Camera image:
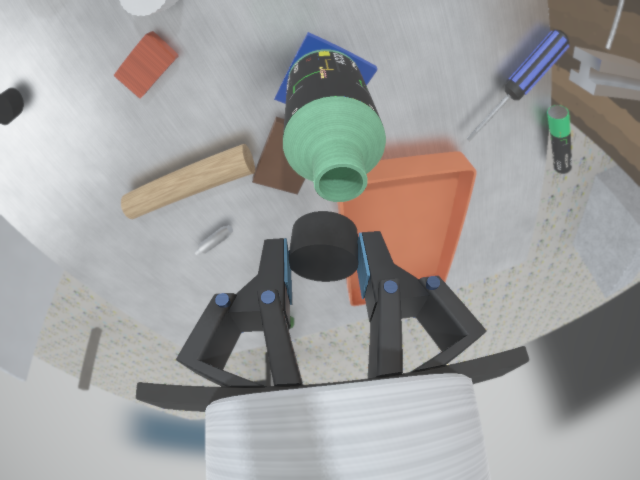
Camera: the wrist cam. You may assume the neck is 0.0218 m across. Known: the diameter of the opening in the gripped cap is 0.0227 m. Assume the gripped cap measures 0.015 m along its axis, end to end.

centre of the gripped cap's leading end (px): (324, 232)
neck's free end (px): (341, 184)
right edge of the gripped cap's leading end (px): (357, 231)
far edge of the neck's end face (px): (342, 202)
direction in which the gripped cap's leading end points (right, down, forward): [0.06, -0.80, 0.59]
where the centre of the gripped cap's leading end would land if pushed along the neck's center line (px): (322, 207)
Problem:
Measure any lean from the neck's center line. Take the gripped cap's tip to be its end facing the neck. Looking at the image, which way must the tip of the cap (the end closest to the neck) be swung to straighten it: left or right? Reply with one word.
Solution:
left
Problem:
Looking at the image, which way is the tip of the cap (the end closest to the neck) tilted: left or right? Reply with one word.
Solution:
right
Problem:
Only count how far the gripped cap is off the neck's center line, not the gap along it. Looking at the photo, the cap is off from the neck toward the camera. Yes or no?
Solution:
No
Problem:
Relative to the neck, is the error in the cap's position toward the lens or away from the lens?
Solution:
Away from the lens
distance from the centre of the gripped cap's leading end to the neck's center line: 15.4 mm
